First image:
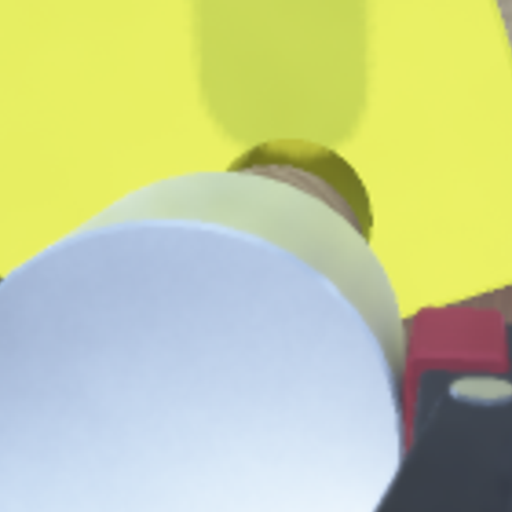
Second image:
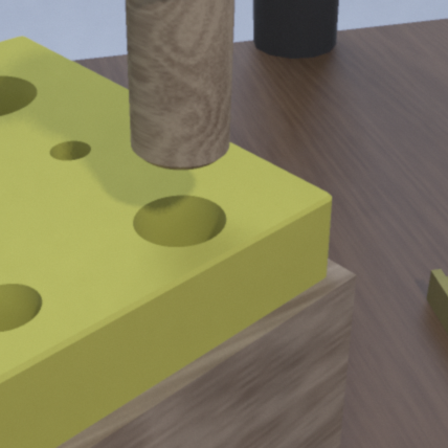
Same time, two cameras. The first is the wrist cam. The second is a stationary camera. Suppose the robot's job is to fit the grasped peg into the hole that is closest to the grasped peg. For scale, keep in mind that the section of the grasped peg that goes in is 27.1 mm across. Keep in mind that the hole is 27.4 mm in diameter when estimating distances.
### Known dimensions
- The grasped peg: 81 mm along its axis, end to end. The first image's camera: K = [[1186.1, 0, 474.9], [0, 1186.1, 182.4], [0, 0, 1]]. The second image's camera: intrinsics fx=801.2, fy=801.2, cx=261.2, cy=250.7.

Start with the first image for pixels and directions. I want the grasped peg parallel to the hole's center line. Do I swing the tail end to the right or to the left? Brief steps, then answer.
Tip at (275, 253)
50 mm back along its center line: (224, 347)
If it were straight, that would be at (199, 347)
The difference has a component of 25.2 px to the right
At about 9.33 px/mm, that's 25.2 / 9.33 = 2.7 mm
Its tail end leans asin(2.7 / 50) = 3° that way, so its tip points to the left
So: left
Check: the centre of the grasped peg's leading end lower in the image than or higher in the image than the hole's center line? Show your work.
Tip at (275, 253), hole at (291, 219)
Gap along the axis ≈ 23.6 mm
Pushed straight in, it lands at (297, 225)
Its miss has a component of 5.9 px toward the bottom of the picture
Scale that way ≈ 5.85 px/mm
Offset = 5.9 / 5.85 = 1.0 mm
So: lower
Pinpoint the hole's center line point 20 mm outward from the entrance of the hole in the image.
(271, 242)
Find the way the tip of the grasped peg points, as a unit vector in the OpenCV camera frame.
[-0.06, -0.14, 0.99]
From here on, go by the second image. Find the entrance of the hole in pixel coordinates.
(179, 219)
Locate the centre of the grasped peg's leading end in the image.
(180, 149)
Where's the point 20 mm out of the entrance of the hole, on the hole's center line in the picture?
(176, 160)
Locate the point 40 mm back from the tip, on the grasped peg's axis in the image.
(180, 5)
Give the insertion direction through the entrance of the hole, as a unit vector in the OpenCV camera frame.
[-0.01, 0.81, 0.59]
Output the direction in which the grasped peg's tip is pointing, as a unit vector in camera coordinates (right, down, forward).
[-0.06, 0.82, 0.57]
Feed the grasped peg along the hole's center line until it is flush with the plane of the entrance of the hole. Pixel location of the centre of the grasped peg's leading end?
(184, 220)
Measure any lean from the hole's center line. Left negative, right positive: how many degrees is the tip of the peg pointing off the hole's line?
-3°
